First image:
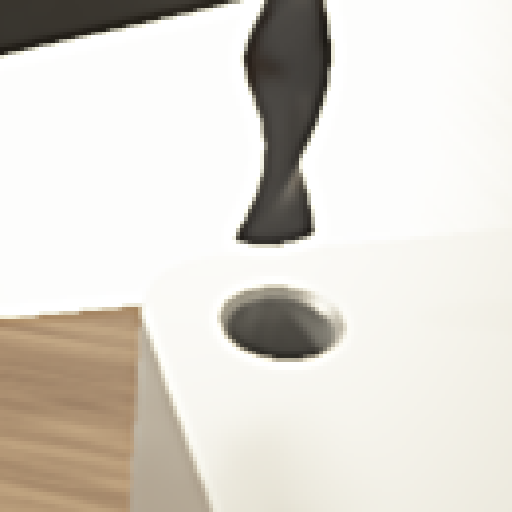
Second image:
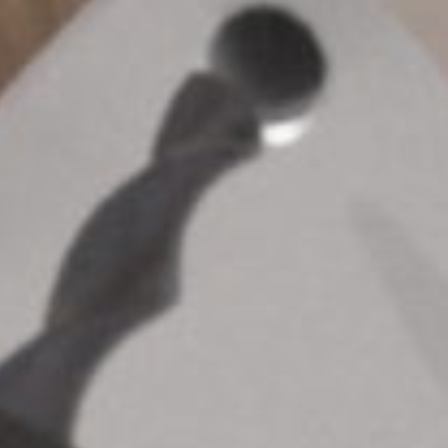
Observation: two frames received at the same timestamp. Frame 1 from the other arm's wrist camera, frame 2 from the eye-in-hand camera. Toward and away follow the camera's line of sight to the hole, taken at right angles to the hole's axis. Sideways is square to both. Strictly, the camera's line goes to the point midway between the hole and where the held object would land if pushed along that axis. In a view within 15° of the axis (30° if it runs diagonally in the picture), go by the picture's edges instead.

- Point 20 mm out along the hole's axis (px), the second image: (204, 180)
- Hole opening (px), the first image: (281, 322)
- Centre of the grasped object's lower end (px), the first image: (275, 235)
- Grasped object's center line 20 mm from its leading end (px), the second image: (153, 229)
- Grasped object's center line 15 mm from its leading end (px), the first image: (283, 115)
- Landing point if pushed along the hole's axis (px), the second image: (257, 58)
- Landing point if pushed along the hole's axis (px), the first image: (267, 319)

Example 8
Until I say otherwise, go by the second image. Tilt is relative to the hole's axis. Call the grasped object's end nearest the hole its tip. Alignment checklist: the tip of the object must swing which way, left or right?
left

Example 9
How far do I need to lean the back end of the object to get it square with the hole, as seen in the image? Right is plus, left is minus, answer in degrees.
2°
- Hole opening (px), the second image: (262, 74)
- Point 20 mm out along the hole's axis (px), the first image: (297, 165)
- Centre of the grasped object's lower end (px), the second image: (226, 113)

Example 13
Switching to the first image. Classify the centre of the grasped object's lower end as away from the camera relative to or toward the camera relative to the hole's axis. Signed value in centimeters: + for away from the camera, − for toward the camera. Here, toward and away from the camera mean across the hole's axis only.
0.0
